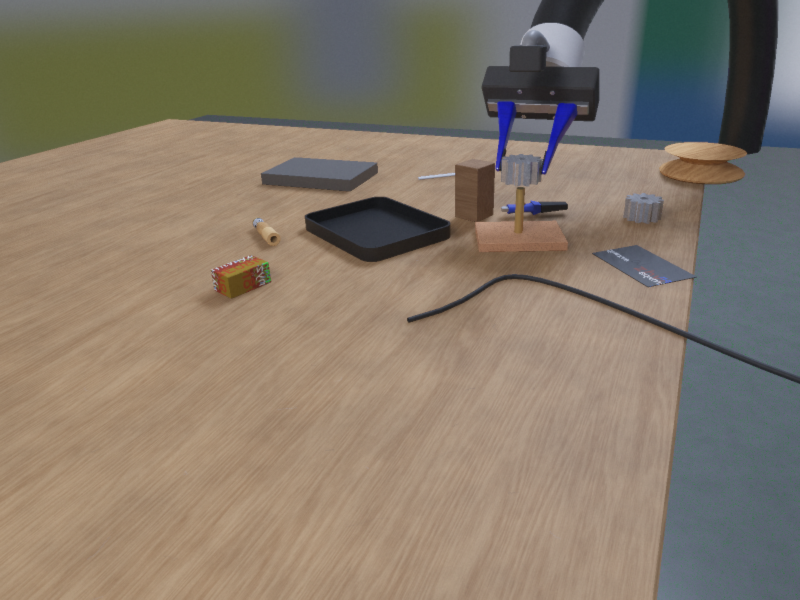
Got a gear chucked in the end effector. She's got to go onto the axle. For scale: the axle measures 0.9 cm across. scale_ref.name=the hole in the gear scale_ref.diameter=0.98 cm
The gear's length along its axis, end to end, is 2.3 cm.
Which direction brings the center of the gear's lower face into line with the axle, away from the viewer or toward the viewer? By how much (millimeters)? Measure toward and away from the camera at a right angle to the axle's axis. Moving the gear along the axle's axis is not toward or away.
Unclear from this view: somewhere between 16.0 mm toward and 1.0 mm toward. I'd look again from closer, or from another side.

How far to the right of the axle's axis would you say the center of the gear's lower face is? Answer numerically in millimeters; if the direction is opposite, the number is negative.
-0.2

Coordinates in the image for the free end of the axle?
[520, 188]

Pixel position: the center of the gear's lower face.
[520, 180]

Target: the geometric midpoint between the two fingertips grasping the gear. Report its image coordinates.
[520, 171]

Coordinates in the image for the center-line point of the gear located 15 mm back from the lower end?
[521, 166]

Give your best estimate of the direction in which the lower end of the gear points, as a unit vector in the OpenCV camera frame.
[0.04, 0.89, 0.45]

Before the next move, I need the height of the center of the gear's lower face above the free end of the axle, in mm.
6.2

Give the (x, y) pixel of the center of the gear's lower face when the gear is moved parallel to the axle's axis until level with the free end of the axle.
[520, 186]
